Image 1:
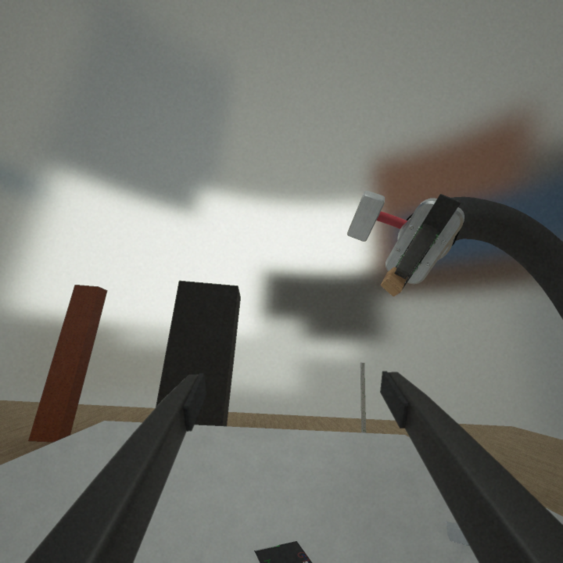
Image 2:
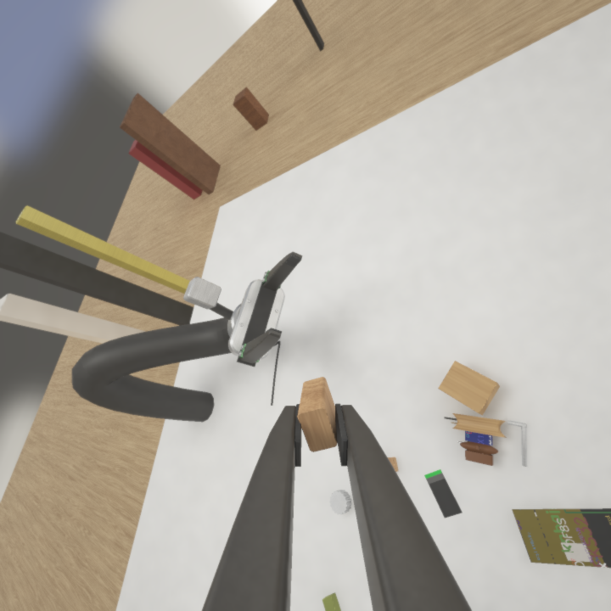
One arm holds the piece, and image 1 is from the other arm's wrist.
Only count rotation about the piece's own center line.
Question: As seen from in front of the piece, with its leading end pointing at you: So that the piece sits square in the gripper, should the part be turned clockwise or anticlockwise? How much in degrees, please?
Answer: anticlockwise, 17.7°
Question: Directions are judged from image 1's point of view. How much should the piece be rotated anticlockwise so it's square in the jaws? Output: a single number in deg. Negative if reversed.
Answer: 17.7
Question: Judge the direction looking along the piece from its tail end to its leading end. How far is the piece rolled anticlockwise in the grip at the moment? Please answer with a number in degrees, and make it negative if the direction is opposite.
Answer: 17.7
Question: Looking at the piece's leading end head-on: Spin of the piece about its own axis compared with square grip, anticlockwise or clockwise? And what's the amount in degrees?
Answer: clockwise, 17.7°
